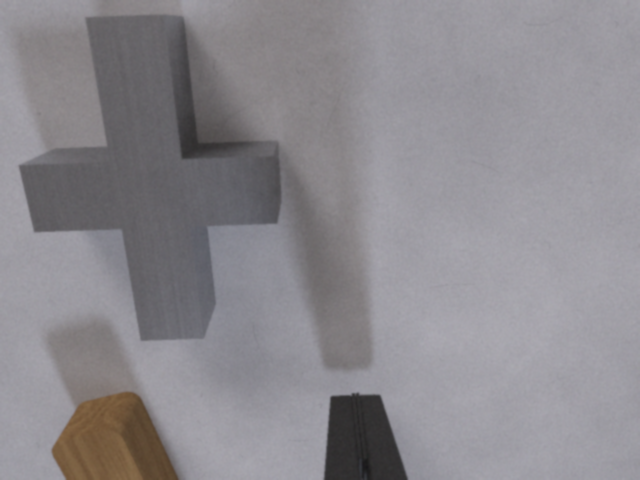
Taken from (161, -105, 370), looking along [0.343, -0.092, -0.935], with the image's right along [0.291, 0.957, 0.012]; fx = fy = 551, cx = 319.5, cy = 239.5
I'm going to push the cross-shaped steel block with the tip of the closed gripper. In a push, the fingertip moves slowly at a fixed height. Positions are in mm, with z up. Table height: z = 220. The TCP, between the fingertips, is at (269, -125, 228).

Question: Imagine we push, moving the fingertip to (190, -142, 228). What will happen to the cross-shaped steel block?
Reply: It slides, and turns counterclockwise by about 10° (seen from above).

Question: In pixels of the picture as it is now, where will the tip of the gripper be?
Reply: (213, 186)

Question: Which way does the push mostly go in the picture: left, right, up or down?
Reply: up

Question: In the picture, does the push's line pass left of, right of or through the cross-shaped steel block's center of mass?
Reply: Right of it

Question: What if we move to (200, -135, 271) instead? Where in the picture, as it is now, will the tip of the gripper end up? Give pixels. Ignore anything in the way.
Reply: (226, 279)

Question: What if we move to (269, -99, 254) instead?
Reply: (454, 443)

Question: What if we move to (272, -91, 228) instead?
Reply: (464, 384)
